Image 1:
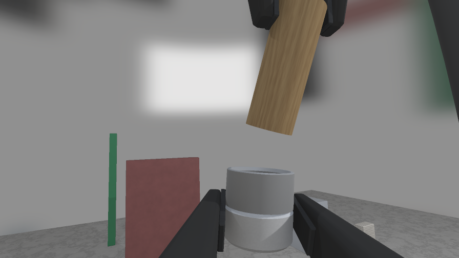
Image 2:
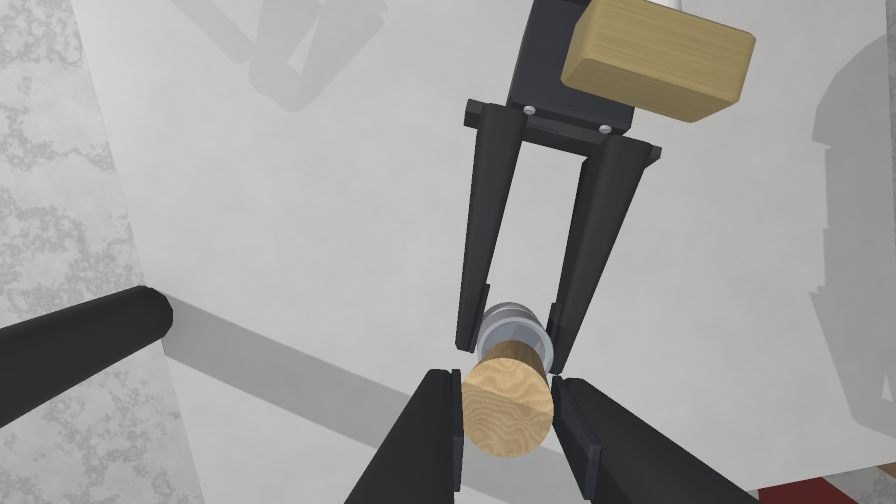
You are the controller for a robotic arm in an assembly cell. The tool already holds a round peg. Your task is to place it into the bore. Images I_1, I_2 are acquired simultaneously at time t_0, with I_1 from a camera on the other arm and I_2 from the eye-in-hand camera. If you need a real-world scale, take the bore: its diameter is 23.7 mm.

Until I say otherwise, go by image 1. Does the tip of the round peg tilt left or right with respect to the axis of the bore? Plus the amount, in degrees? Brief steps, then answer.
Tip at [268, 129]
50 mm back along its center line: [297, 20]
If it were straight, that would be at [272, 25]
The difference has a component of 23.8 px right
At about 2.22 px/mm, that's 23.8 / 2.22 = 10.7 mm
Its rear end leans asin(10.7 / 50) = 12° that way, so its tip points left
=> Left, 12°

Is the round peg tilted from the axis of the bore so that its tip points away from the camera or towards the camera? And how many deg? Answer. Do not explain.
Away, 8°
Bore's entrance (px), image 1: [260, 169]
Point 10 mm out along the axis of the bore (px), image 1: [261, 147]
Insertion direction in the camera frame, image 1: [-0.06, 0.99, -0.09]
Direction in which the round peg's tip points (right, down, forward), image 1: [-0.24, 0.97, 0.08]
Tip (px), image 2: [512, 371]
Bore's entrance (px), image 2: [515, 354]
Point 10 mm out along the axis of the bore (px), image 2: [518, 363]
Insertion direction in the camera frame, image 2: [0.04, -0.09, 1.00]
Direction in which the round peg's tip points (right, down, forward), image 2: [0.17, 0.13, 0.98]
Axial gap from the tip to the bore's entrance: 18.6 mm
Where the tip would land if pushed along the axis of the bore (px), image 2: [507, 353]
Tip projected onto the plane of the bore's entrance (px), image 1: [266, 169]

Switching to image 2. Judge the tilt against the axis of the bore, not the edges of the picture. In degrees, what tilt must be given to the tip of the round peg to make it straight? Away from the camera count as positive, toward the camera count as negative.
-14°

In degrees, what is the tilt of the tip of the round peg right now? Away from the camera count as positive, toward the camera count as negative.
+14°

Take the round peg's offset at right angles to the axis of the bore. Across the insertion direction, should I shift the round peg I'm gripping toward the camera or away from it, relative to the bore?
I should shift it away from the camera.

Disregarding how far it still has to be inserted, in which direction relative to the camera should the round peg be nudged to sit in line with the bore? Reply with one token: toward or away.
away

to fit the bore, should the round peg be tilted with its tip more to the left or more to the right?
left

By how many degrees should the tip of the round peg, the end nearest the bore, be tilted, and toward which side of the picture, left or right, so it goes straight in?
4° to the left

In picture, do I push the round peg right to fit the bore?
Yes

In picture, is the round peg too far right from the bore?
No
